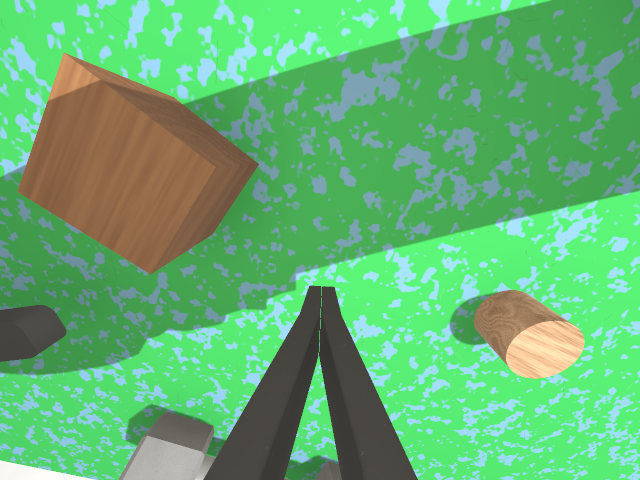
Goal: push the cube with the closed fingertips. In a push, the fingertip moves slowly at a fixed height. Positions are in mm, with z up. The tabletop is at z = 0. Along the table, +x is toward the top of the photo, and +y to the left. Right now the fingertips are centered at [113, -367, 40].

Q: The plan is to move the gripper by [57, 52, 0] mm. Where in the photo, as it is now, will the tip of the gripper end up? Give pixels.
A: [189, 180]

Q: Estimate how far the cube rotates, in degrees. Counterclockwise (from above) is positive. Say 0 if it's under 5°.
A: 24
